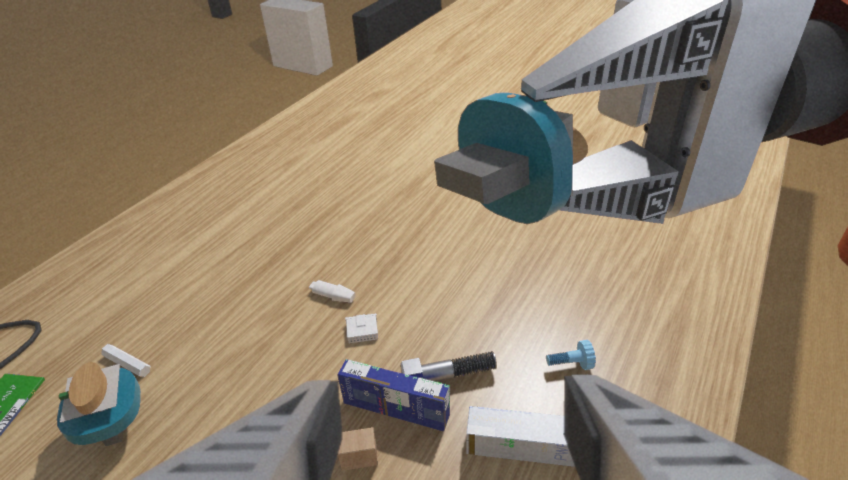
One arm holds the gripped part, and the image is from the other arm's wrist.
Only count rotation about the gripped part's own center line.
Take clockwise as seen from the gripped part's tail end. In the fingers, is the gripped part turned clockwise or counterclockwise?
Clockwise
